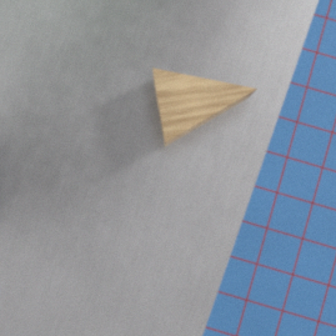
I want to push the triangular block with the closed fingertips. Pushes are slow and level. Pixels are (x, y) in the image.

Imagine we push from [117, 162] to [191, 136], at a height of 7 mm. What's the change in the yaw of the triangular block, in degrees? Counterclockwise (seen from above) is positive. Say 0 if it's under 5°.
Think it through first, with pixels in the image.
In the image, it goes mostly right.
The center of mass is at [190, 104].
The push's line passes below the center of mass.
Pushing right, below the center of mass, turns it counterclockwise.
Answer: 47
